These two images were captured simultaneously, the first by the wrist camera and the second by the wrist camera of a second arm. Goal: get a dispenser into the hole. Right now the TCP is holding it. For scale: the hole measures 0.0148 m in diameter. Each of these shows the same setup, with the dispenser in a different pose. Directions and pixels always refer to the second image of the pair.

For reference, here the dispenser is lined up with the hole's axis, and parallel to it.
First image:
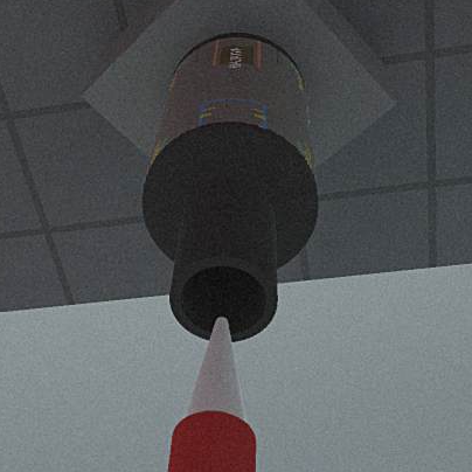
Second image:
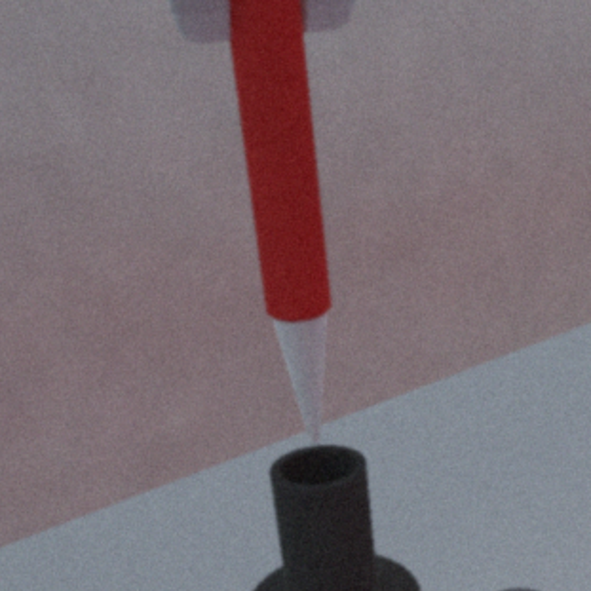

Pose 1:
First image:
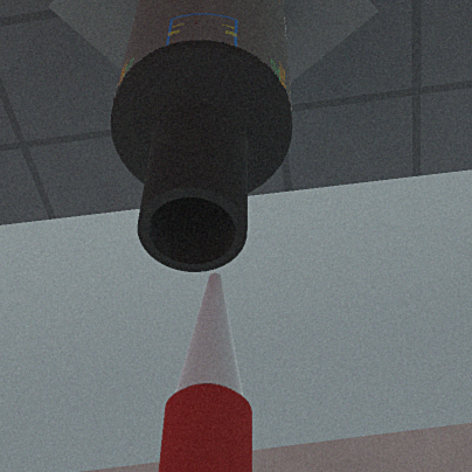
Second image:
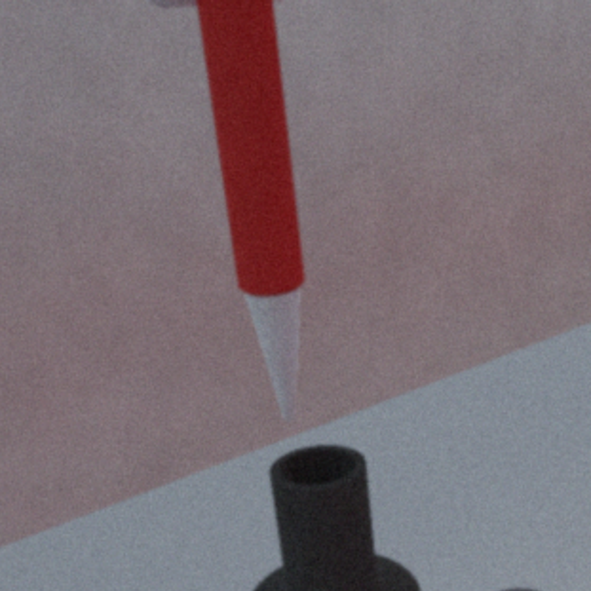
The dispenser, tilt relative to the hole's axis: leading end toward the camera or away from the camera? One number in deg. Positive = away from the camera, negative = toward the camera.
0
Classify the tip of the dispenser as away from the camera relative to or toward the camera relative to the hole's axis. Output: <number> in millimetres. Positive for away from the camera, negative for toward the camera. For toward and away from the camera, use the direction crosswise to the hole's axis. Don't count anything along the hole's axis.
-1
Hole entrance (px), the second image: [317, 466]
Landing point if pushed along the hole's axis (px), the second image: [296, 471]

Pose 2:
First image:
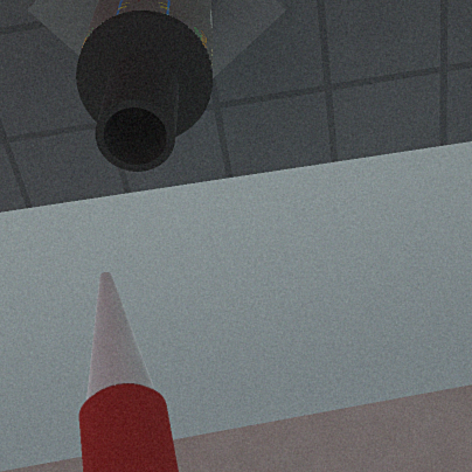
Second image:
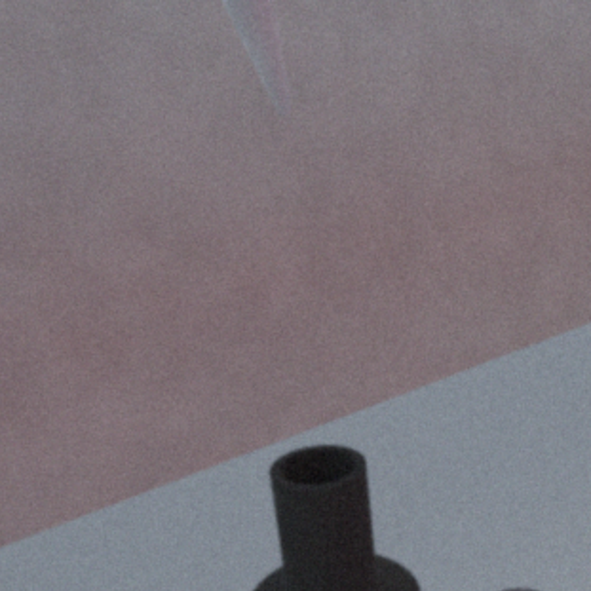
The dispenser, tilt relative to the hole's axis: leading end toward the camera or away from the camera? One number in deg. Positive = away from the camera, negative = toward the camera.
-4
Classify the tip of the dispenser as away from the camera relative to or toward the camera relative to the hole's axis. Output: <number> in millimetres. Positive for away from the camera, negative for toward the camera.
-10
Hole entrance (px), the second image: [317, 466]
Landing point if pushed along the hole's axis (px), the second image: [329, 489]

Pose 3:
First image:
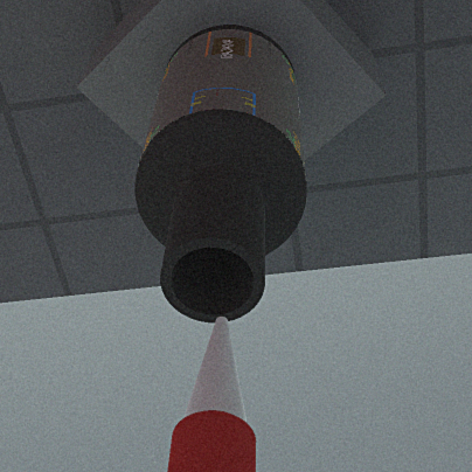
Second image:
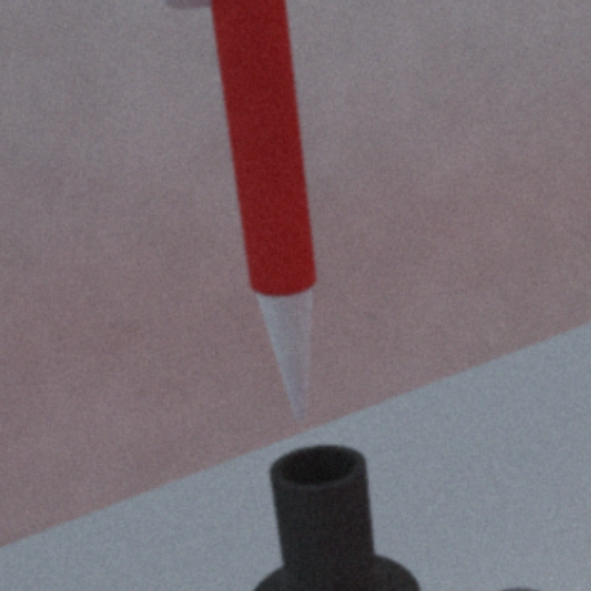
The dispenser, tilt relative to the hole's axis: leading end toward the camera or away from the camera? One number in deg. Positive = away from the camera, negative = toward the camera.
0
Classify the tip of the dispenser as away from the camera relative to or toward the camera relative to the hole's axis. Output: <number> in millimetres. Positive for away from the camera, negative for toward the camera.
0
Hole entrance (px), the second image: [317, 466]
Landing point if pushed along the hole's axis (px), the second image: [306, 468]

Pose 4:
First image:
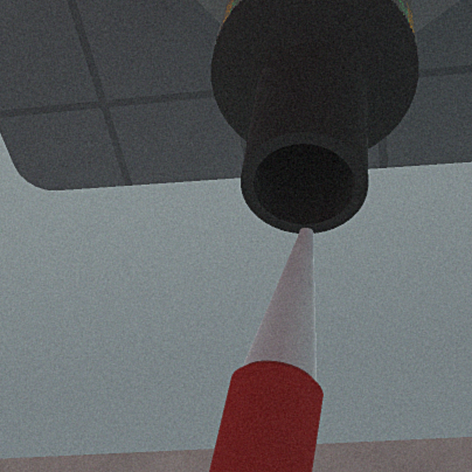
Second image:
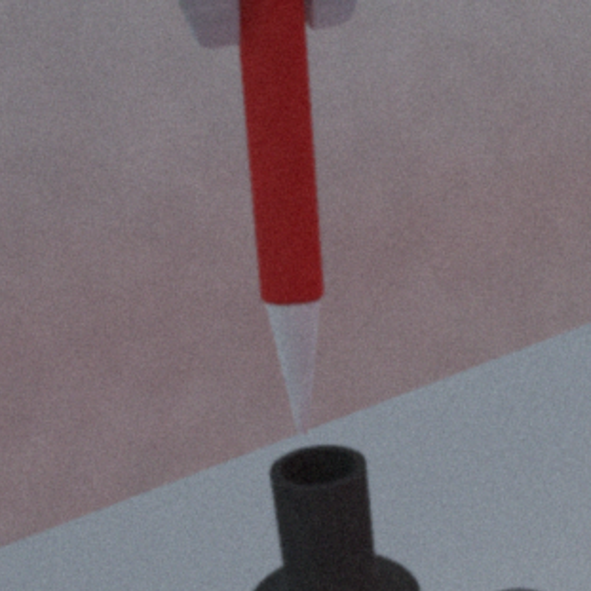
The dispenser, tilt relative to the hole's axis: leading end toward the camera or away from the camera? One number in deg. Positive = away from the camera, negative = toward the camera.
-10
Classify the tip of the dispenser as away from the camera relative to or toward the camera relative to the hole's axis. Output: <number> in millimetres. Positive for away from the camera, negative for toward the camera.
+4
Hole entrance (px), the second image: [317, 466]
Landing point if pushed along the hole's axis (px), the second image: [306, 459]
